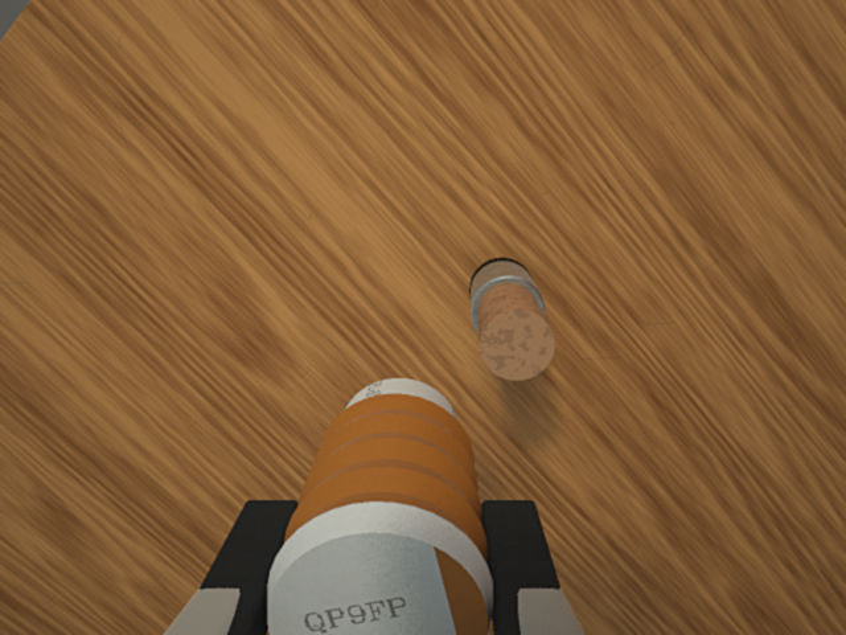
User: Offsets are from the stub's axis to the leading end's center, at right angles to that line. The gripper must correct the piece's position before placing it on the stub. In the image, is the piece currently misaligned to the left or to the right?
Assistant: To the left

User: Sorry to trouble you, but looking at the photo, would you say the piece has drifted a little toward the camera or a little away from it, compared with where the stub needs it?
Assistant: away

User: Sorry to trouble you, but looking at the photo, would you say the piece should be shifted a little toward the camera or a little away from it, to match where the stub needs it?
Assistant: toward

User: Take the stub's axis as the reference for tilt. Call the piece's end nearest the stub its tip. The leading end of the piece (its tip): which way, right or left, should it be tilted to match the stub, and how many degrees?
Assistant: Right, 4°

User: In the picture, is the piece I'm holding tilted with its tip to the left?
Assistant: Yes

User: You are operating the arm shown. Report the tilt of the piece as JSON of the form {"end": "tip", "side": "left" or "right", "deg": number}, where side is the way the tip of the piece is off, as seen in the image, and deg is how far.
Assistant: {"end": "tip", "side": "left", "deg": 4}
